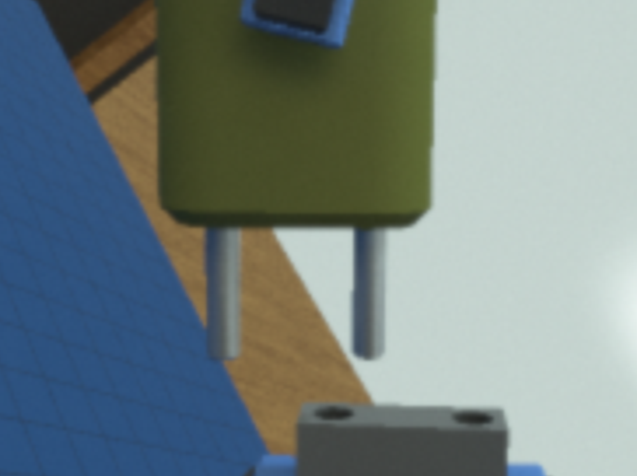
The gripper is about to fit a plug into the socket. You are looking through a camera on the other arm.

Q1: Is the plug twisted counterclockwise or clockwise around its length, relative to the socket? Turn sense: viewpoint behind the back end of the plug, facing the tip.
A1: Counterclockwise

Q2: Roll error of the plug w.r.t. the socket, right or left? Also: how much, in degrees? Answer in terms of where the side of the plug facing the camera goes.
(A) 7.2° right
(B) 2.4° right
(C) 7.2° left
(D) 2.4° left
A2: A
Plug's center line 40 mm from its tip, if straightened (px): (300, 47)

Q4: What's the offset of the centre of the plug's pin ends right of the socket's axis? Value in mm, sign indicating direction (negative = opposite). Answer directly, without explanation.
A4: -14

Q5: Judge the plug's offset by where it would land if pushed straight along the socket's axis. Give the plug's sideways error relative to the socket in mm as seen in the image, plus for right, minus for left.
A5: -14 mm
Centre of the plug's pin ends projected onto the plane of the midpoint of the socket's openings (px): (295, 418)

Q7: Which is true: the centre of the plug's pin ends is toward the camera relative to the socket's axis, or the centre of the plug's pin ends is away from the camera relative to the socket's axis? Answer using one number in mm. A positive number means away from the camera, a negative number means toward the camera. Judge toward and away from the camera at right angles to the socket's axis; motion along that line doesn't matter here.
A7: -2
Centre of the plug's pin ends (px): (296, 357)
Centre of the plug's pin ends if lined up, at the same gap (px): (404, 355)
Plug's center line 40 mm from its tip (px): (297, 47)

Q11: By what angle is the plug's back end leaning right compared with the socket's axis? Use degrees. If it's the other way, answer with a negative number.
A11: -0.5
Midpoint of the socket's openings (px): (402, 415)
